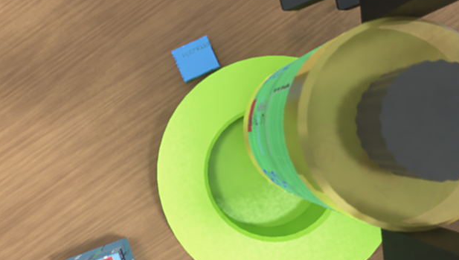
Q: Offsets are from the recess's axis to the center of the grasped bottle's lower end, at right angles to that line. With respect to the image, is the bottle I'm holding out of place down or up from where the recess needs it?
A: up
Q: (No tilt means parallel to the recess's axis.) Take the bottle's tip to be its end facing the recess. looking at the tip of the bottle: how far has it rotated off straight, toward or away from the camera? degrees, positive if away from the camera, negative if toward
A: -4°
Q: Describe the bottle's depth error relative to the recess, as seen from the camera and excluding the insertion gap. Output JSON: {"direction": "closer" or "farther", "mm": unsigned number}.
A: {"direction": "farther", "mm": 13}
